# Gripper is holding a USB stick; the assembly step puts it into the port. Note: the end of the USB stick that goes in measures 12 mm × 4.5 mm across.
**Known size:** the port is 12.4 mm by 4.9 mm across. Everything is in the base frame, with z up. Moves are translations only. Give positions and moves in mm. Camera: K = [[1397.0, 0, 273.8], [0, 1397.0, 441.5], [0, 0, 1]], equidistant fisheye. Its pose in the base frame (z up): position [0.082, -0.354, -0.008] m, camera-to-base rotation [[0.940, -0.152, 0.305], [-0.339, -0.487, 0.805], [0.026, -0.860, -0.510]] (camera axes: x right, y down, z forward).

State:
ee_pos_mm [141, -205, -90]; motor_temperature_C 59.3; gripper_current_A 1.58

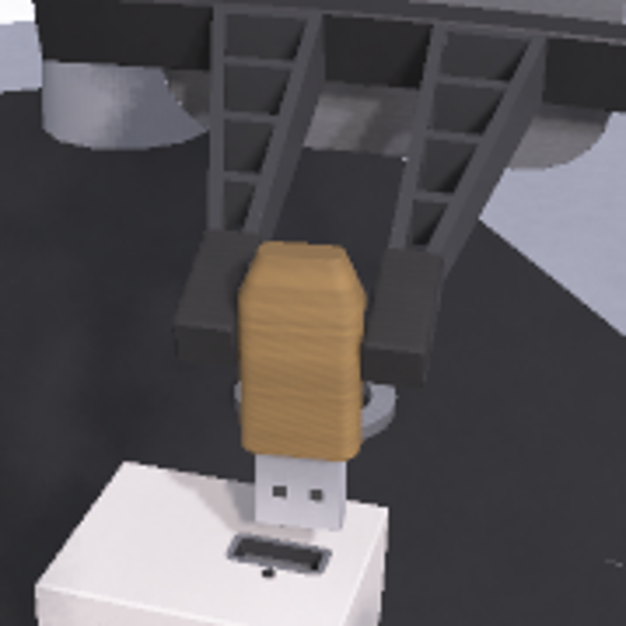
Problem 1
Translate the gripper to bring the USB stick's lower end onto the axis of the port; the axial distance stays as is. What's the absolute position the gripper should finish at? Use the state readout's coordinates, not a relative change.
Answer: [138, -203, -90]

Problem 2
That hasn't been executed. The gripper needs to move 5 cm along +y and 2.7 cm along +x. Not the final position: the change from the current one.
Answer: [27, 50, 0]
